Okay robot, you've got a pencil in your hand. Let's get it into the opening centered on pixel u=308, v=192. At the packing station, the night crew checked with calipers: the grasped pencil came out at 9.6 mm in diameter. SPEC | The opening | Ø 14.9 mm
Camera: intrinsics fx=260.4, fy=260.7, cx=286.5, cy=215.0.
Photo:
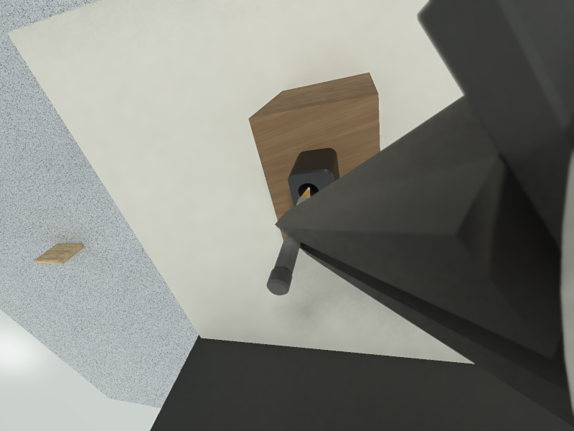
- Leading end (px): [308, 188]
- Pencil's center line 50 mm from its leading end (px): [295, 232]
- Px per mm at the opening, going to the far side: 1.2
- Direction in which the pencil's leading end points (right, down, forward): [0.21, -0.55, 0.81]
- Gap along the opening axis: 9.2 mm
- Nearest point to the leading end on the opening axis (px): [306, 199]
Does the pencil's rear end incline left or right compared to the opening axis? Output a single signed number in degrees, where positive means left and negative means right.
+1
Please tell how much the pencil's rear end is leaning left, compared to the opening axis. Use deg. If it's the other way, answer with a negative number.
+1
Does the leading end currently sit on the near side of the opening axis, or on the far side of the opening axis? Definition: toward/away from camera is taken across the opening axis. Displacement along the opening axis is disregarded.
Near side
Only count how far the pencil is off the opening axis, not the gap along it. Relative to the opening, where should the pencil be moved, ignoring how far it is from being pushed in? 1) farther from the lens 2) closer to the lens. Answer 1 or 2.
1
